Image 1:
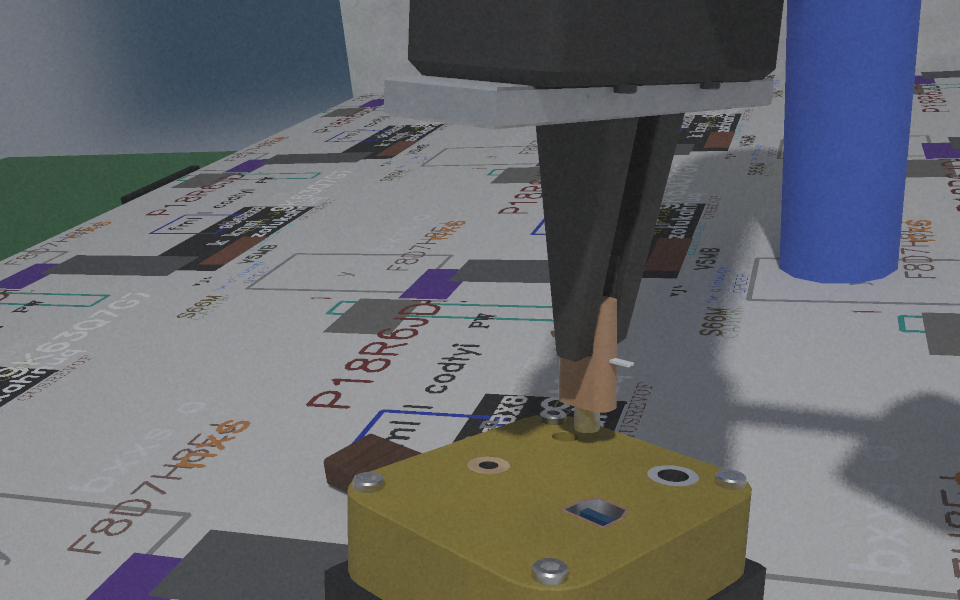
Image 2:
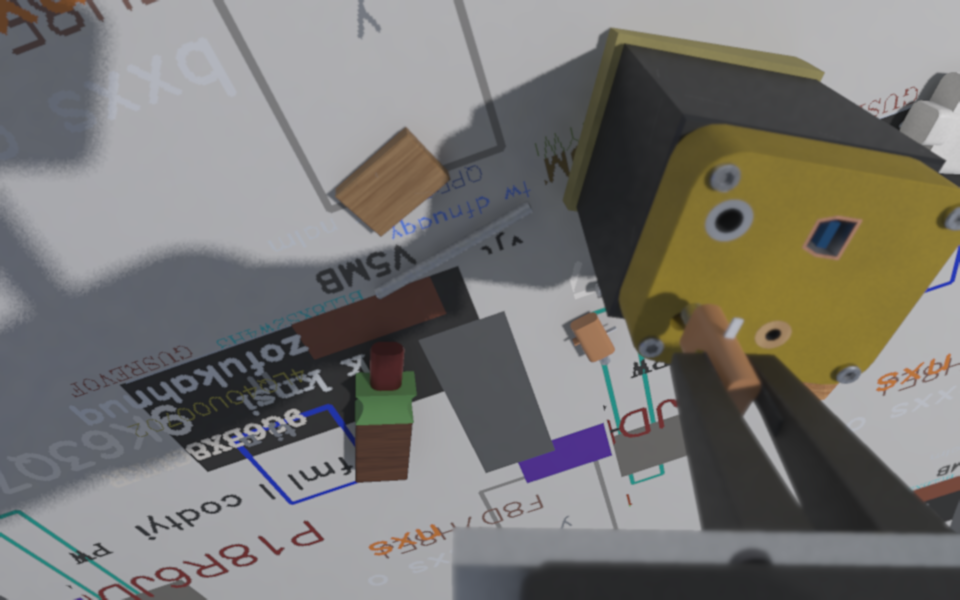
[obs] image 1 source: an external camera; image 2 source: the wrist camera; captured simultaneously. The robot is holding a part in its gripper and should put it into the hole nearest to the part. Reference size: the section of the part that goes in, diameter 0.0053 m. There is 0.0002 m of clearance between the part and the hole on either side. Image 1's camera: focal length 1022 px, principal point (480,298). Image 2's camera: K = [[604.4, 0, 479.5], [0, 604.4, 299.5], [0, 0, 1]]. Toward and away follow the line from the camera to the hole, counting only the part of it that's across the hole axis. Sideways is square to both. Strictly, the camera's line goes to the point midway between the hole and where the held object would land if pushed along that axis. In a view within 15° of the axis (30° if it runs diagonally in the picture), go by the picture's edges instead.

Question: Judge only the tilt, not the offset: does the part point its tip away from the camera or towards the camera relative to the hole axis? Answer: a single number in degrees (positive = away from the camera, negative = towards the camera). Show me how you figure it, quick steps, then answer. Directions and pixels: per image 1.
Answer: If it were straight, the part would be seen about 69° from end-on
It's seen about 69° from end-on
Its rear end leans 69 - 69 = 0°
=> 0

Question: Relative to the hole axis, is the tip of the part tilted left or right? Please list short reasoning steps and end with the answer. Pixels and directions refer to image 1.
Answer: Tip at (586,428)
10 mm back along its center line: (587,383)
If it were straight, that would be at (589,383)
The difference has a component of 1.7 px left
At about 4.89 px/mm, that's 1.7 / 4.89 = 0.3 mm
Its rear end leans asin(0.3 / 10) = 2° that way, so its tip points right
=> right

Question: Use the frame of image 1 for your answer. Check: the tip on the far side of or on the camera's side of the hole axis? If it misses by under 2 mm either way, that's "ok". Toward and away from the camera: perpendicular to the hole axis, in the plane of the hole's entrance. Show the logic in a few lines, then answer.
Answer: Image 1: tip at (586,428), hole at (565,436)
Image 2: tip at (692,311), hole at (682,321)
Let g be the gap along the axis, d the offset away from image 1's camera, and s the offset to the right in image 1
s ≈ 4.4 mm
In image 1 it looks 1.8 mm out along the axis: 0.93 g + 0.37 d = 1.8
In image 2 it looks 3.0 mm across the axis (right is positive): -1.0 d - 0.01 s = 3.0
Solving: g = 3.1 mm, d = -3.0 mm
=> camera's side
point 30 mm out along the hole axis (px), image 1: (571,299)
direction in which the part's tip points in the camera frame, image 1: [0.01, 0.97, 0.24]
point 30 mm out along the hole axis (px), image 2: (723,414)
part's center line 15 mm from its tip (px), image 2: (714,356)
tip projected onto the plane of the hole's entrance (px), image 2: (688,303)
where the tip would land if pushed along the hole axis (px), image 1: (586,442)

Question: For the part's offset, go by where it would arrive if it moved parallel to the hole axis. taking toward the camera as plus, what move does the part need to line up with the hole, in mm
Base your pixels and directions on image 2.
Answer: -4.4 mm

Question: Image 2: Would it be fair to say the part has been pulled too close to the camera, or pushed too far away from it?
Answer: pulled
